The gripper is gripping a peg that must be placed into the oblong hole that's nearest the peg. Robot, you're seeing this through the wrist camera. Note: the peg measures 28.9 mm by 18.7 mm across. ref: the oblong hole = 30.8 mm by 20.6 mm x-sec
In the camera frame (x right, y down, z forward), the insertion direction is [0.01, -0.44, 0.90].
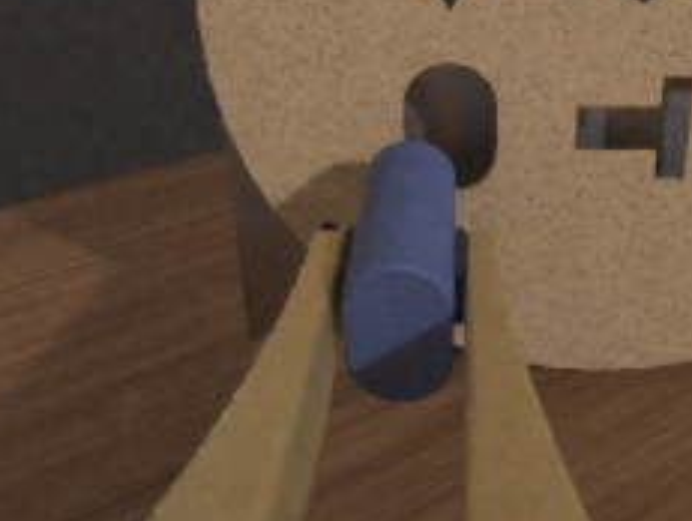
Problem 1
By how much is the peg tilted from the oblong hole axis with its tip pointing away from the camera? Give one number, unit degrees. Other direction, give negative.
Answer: -3

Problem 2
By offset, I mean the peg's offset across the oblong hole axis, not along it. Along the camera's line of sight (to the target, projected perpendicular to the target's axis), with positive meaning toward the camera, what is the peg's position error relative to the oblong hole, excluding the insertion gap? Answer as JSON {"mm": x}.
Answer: {"mm": -12.0}

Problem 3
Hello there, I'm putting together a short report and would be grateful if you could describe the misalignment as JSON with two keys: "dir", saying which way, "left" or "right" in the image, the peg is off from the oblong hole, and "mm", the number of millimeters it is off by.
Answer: {"dir": "left", "mm": 7.0}

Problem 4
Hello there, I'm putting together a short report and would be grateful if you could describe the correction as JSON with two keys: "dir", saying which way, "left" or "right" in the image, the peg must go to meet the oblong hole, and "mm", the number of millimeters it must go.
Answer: {"dir": "right", "mm": 7.0}

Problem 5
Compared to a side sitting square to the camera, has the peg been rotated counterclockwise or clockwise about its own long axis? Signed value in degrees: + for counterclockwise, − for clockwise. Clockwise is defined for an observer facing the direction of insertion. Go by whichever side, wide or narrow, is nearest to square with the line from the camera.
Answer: +7

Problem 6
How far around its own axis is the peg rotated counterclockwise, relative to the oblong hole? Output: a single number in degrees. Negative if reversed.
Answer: 0

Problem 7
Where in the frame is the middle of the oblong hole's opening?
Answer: (450, 130)

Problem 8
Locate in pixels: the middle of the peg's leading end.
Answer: (411, 200)

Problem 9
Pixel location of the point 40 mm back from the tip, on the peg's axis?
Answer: (400, 312)

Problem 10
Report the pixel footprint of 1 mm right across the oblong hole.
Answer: 4.6

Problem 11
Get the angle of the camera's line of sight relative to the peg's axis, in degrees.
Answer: 30°

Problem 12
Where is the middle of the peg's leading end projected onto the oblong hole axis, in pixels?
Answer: (449, 151)

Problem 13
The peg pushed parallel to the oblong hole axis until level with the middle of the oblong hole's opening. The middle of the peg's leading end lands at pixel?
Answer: (414, 177)

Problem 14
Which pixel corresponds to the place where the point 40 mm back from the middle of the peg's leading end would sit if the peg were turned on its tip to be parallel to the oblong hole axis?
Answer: (400, 302)
